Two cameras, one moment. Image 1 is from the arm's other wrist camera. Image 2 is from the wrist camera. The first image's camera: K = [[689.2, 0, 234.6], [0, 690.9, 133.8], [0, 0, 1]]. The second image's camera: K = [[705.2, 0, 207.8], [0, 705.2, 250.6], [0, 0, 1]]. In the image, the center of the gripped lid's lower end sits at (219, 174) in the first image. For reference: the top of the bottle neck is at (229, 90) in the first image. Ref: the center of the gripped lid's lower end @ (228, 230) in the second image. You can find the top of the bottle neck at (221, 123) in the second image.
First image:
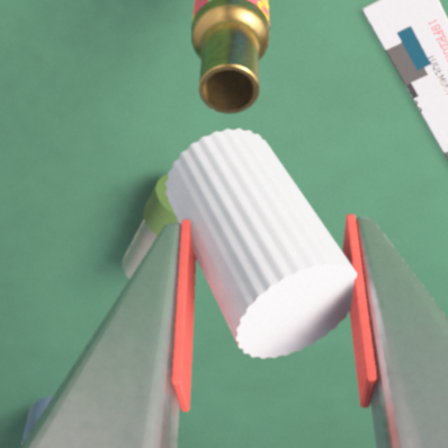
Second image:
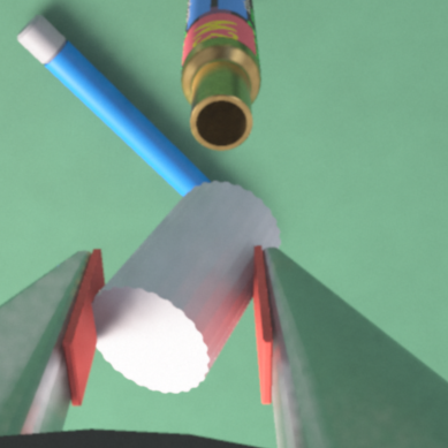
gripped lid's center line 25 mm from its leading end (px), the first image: (287, 291)

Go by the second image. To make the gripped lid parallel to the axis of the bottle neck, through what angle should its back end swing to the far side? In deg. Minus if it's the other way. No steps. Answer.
2

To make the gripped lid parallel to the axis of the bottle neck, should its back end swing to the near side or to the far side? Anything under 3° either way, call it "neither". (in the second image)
neither
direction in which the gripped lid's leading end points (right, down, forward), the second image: [0.40, -0.54, 0.74]

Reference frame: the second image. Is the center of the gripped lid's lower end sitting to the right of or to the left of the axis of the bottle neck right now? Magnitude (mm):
right, 1 mm

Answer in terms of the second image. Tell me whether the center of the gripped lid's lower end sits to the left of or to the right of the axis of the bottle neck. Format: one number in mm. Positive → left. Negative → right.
-1

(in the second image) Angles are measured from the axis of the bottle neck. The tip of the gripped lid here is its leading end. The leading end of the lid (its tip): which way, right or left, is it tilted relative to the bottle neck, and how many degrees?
Right, 23°

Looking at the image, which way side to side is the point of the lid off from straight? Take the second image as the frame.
Right
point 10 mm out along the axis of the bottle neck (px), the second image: (221, 149)
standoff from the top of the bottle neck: 29 mm
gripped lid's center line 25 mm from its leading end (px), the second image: (159, 324)
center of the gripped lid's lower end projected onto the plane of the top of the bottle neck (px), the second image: (226, 144)
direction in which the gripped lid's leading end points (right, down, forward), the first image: [-0.39, -0.60, 0.70]
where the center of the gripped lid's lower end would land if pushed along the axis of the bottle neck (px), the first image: (223, 72)
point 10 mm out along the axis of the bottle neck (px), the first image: (228, 122)

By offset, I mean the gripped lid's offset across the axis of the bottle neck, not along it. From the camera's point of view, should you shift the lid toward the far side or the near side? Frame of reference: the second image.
The near side
